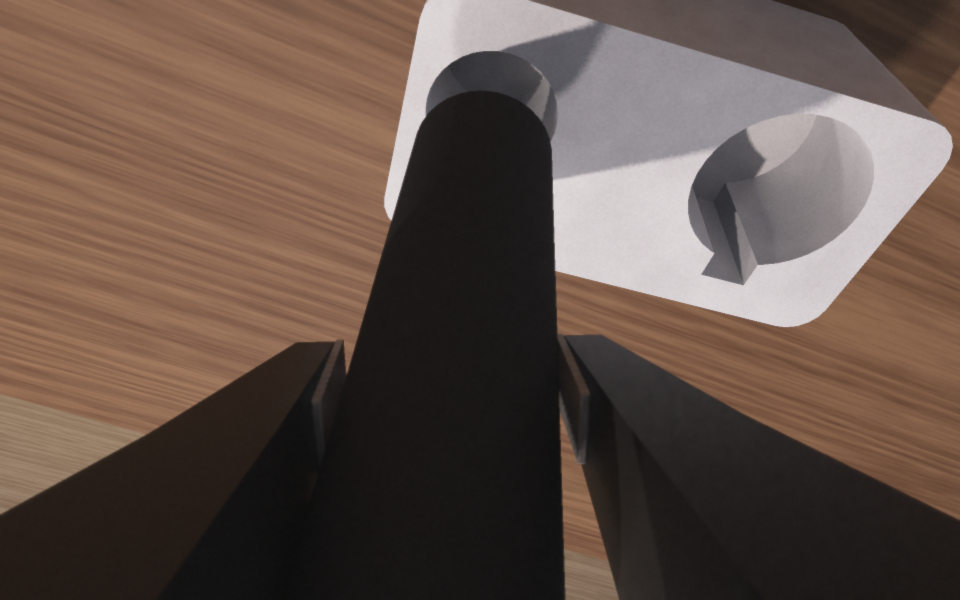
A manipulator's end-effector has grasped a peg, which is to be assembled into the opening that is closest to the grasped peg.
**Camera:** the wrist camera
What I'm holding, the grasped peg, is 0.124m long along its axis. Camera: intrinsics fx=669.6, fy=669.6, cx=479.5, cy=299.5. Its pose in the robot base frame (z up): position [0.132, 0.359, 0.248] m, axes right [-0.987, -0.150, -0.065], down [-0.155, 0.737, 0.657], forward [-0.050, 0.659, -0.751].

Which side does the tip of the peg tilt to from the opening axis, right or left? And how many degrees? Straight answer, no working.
0°

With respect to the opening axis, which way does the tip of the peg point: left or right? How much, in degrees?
0°

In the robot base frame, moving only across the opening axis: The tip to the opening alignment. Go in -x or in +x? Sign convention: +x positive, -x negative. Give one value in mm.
-0.9

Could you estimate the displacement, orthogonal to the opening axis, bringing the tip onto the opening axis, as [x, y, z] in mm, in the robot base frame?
[-0.9, -0.6, 0.0]

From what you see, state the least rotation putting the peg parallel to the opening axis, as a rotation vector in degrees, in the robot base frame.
[0, 0, 0]

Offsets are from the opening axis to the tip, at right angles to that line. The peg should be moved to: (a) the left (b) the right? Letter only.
b

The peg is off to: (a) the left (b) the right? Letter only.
a

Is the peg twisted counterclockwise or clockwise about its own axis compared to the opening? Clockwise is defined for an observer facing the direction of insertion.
Counterclockwise

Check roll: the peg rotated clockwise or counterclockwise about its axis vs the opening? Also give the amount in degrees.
Counterclockwise, 14°

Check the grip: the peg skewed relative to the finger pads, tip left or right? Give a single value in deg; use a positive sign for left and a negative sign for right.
-7

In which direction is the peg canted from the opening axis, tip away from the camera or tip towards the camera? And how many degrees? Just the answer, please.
0°

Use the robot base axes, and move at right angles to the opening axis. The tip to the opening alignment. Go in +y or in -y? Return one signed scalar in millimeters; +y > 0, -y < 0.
-0.6
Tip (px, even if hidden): [482, 154]
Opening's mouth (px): [491, 116]
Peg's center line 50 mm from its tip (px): [466, 281]
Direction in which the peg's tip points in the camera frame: [0.07, -0.66, 0.75]
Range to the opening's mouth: 19.0 cm
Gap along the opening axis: 20.1 mm
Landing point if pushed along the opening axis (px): [487, 118]
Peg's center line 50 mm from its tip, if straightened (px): [467, 280]
